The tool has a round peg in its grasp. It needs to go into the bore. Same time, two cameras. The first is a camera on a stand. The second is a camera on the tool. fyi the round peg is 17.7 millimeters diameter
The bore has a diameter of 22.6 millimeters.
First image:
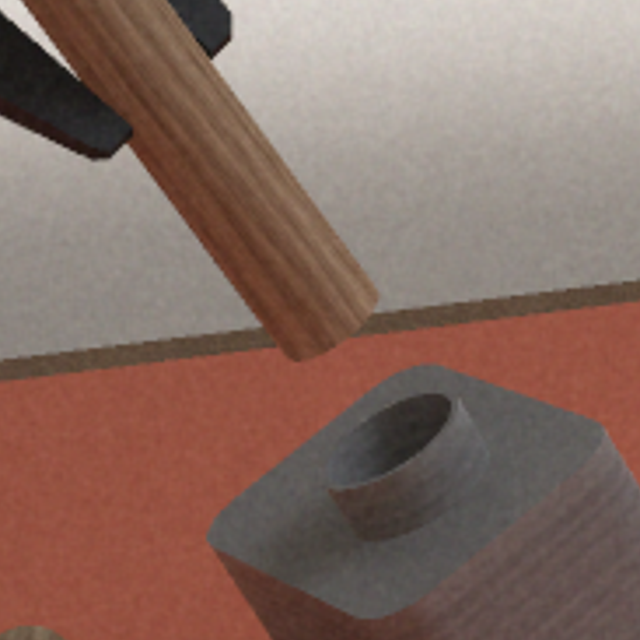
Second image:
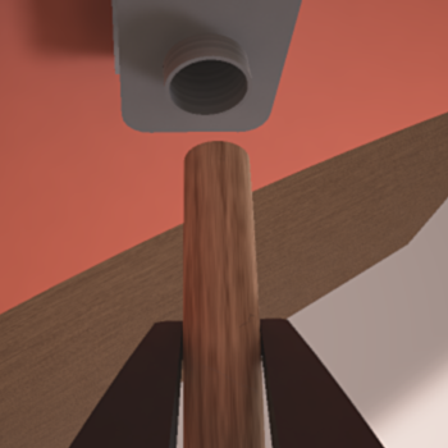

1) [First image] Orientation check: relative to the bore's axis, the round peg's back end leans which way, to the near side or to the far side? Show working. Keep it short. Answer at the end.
If it were straight, the round peg would be seen about 69° from end-on
It's seen about 67° from end-on
Its back end leans 69 - 67 = 2° to the near side, so its leading end points to the far side
Answer: Near side
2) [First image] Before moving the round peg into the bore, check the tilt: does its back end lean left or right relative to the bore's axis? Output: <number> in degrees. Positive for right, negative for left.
-4
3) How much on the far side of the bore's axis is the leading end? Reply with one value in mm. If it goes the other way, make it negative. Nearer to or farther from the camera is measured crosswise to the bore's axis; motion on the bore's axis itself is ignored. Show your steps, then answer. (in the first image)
The first image: leading end at [331, 322], bore at [388, 438]
The second image: leading end at [216, 161], bore at [208, 88]
Let g be the gap along the axis, d the offset away from the first image's camera, and s the offset to the right in the first image
s ≈ 2.1 mm
In the first image it looks 19.7 mm out along the axis: 0.92 g + 0.39 d = 19.7
In the second image it looks 20.1 mm out along the axis: 0.7 g - 0.64 d + 0.32 s = 20.1
Solving: g = 23.4 mm, d = -4.7 mm
Answer: -4.7
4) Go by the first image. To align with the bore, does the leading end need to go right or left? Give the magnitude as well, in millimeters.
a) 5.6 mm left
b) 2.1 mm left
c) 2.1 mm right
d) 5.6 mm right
b
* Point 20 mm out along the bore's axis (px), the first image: [324, 337]
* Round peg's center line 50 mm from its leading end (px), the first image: [148, 75]
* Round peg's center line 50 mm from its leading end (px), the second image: [221, 336]
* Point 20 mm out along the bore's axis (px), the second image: [215, 139]
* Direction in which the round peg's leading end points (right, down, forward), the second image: [-0.02, -0.94, 0.34]
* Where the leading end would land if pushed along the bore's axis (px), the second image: [209, 101]
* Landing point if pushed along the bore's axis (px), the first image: [406, 441]
